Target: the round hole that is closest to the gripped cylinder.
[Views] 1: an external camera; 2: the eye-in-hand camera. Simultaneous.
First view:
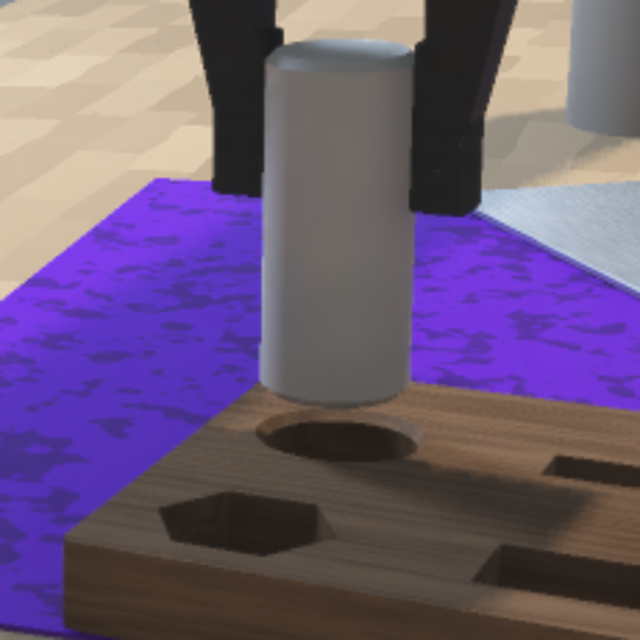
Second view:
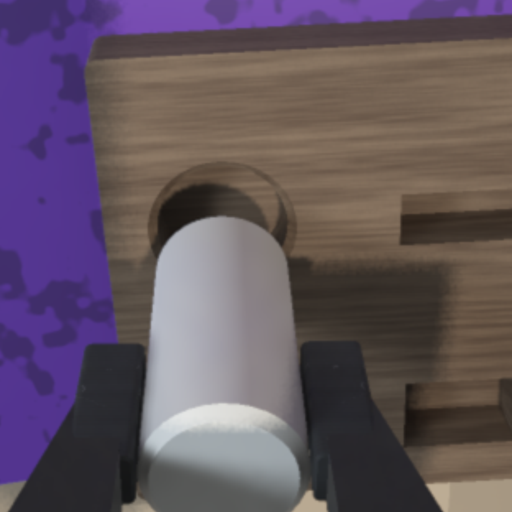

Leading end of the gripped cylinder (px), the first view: [334, 389]
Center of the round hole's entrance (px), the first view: [341, 434]
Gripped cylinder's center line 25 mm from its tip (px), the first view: [337, 267]
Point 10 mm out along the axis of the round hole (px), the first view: [343, 387]
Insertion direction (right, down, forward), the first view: [0.03, 0.96, 0.28]
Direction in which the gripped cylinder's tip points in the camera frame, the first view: [0.04, 0.96, 0.28]
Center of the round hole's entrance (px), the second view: [222, 230]
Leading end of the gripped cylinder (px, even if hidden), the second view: [222, 270]
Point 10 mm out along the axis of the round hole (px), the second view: [223, 251]
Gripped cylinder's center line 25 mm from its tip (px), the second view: [222, 334]
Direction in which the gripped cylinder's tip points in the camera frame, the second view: [-0.03, -0.50, 0.86]
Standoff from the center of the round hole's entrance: 10.7 mm
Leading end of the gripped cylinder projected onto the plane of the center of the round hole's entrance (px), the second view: [221, 247]
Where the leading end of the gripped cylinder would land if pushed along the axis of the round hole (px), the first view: [332, 440]
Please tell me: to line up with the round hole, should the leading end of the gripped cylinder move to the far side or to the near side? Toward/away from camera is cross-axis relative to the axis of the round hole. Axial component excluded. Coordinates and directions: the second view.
Near side
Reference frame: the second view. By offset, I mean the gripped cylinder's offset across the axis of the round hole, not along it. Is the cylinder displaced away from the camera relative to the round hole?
Yes
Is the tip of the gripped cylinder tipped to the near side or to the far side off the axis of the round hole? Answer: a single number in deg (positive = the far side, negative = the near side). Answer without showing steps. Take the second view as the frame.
-1
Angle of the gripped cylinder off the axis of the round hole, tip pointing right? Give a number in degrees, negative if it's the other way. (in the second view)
+1
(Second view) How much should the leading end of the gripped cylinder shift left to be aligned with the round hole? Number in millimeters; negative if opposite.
-0.4
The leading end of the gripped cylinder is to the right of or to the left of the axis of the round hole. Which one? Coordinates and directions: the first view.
Left
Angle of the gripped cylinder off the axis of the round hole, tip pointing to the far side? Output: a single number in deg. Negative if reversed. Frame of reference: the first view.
0
